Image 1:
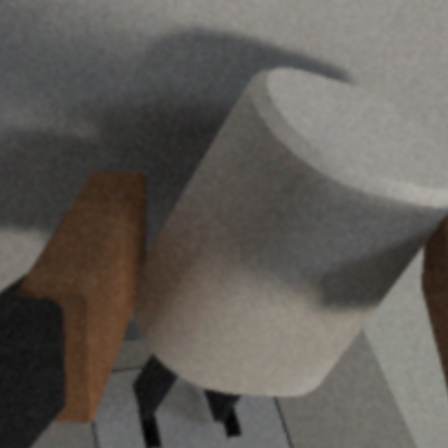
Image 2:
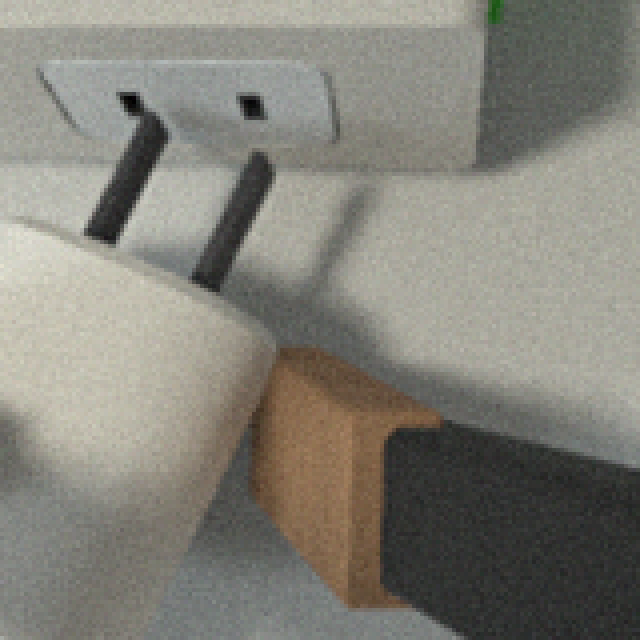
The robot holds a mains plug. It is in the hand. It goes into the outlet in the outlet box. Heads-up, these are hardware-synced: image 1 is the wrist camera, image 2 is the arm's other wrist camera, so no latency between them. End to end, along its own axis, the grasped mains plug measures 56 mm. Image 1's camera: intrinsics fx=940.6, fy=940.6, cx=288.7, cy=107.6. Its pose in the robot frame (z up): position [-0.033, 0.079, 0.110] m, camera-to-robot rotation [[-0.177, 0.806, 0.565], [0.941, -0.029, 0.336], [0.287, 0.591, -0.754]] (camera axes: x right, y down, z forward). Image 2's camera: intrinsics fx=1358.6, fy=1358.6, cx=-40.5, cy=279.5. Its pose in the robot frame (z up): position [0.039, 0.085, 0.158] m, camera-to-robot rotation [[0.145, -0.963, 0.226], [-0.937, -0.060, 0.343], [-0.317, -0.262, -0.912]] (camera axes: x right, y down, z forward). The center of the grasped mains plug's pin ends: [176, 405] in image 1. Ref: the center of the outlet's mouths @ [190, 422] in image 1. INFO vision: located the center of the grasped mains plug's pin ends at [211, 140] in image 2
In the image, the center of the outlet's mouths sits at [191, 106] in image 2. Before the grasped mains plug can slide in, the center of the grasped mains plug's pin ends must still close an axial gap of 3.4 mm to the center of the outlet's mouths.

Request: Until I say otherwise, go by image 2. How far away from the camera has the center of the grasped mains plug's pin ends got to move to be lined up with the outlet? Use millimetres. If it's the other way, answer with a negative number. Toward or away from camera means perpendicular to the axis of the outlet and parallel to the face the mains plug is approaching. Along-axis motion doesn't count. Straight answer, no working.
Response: -0.6
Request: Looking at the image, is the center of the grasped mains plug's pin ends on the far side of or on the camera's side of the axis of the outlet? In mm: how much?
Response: 0.6 mm to the far side
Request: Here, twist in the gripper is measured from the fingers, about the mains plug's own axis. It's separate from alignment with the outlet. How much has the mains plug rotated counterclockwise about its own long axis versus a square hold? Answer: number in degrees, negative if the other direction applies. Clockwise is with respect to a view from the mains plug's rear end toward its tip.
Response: 24
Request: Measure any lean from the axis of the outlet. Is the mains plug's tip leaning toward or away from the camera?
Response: It's leaning toward the camera.
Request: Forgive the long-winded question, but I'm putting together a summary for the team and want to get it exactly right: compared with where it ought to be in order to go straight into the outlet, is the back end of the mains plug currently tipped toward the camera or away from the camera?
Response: Away
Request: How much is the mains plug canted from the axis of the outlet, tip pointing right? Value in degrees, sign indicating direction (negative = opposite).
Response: 20
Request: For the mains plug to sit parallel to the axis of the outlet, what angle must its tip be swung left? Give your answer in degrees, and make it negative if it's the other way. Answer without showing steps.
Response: 20
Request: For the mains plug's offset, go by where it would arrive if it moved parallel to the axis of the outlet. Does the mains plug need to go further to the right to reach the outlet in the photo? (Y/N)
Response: N
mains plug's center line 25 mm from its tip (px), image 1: [252, 292]
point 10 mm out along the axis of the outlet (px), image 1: [198, 381]
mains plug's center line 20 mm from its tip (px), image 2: [128, 307]
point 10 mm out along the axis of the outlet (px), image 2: [181, 195]
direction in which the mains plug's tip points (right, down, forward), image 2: [0.45, -0.89, 0.07]
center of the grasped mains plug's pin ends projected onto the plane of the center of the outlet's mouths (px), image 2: [215, 110]
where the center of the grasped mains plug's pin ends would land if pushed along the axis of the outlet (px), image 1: [174, 419]
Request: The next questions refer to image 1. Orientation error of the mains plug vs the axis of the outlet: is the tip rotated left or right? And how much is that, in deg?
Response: 18° left
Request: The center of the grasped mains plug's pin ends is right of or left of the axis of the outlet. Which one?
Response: left
